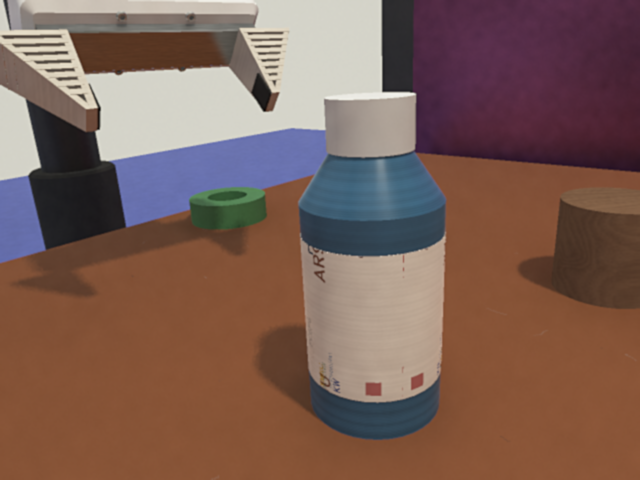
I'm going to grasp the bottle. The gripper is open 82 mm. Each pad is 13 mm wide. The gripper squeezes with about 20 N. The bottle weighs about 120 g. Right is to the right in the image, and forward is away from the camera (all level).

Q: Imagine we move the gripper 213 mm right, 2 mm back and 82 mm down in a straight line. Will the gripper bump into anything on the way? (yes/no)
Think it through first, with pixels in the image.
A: Path of the gripper's tip: (191, 110) to (623, 253)
Height above the table: 101 mm to 19 mm
After 166 mm, a finger hits the wooden cylinder at (569, 193).
Answer: yes
